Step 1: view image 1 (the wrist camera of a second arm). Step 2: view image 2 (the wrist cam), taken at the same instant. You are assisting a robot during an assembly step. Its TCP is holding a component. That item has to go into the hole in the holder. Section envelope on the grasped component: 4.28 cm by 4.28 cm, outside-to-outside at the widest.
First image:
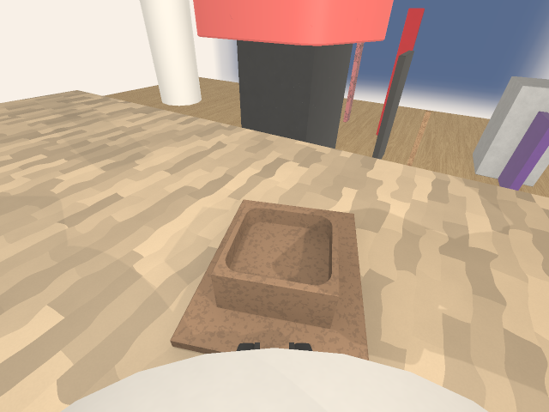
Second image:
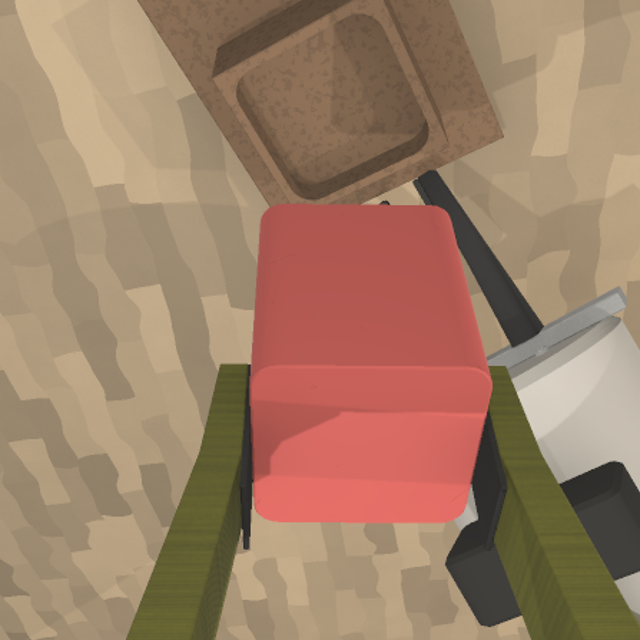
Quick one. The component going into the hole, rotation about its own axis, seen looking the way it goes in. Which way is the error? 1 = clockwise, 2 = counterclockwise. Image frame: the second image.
1
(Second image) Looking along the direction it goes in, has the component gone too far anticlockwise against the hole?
No
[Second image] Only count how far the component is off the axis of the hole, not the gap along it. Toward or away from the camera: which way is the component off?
Away from the camera
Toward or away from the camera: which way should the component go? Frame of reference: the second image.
Toward the camera
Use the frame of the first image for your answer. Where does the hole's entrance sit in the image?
(283, 240)
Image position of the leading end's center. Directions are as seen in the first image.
(293, 38)
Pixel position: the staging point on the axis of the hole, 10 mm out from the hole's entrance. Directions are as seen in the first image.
(284, 224)
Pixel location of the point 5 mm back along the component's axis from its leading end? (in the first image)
(294, 17)
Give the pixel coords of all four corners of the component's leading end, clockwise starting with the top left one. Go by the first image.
(190, 36), (281, 34), (389, 40), (314, 46)
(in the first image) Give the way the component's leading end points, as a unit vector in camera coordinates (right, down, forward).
[-0.02, 0.81, 0.58]
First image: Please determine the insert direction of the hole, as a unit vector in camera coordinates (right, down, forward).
[-0.02, 0.81, 0.58]
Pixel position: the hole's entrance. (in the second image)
(334, 114)
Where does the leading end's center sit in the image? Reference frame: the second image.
(351, 283)
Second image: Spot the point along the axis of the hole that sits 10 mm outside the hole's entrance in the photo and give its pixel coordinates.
(335, 128)
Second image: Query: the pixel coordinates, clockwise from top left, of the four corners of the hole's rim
(225, 83), (371, 2), (437, 143), (302, 207)
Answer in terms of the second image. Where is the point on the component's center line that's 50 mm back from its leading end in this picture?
(363, 435)
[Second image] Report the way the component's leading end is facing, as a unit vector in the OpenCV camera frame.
[0.00, -0.67, 0.75]
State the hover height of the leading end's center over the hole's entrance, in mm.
86 mm
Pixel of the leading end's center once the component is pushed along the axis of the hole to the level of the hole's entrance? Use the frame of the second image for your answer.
(338, 123)
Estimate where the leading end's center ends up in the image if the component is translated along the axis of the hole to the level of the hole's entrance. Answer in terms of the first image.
(282, 244)
